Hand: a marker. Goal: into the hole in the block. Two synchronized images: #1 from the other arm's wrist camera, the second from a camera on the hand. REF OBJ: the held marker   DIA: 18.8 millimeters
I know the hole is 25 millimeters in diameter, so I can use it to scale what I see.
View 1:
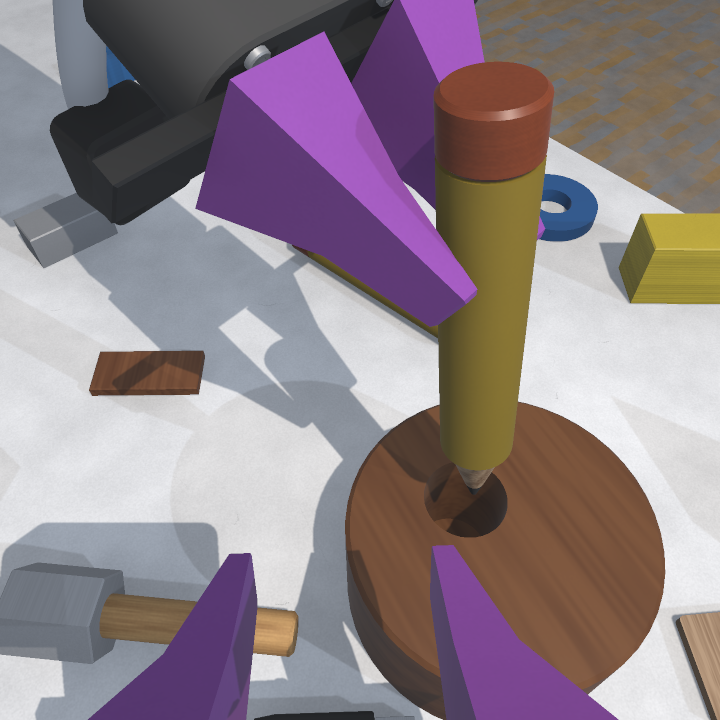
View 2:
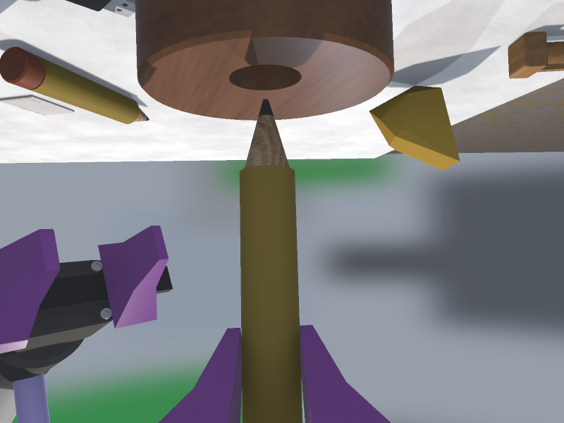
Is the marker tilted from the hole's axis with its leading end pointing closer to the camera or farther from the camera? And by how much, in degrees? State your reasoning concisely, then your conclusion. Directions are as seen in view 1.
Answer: Leading end at (473, 491)
50 mm back along its center line: (479, 379)
If it were straight, that would be at (502, 391)
The difference has a component of 6.6 px farther from the camera
At about 3.41 px/mm, that's 6.6 / 3.41 = 1.9 mm
Its tail end leans asin(1.9 / 50) = 2° that way, so its leading end points closer to the camera
Answer: closer, 2 deg
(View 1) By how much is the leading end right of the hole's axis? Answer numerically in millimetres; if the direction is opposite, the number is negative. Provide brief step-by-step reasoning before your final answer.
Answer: Leading end at (473, 491), hole at (465, 498)
Gap along the axis ≈ 6.8 mm
Pushed straight in, it lands at (470, 502)
Its miss has a component of 6.1 px right
Scale that way ≈ 3.43 px/mm
Offset = 6.1 / 3.43 = 1.8 mm
Answer: +1.8
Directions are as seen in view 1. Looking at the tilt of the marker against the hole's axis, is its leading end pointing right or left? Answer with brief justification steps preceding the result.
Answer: Leading end at (473, 491)
50 mm back along its center line: (479, 379)
If it were straight, that would be at (502, 391)
The difference has a component of 25.6 px left
At about 4.38 px/mm, that's 25.6 / 4.38 = 5.8 mm
Its tail end leans asin(5.8 / 50) = 7° that way, so its leading end points right
Answer: right
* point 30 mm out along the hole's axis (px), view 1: (479, 446)
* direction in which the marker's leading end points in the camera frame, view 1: [0.10, 0.67, 0.73]
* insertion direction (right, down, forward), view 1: [0.00, 0.62, 0.79]
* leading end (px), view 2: (265, 100)
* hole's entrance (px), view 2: (265, 78)
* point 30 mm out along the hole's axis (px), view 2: (268, 165)
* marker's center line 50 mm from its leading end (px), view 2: (268, 244)
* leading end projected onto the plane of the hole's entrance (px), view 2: (265, 80)
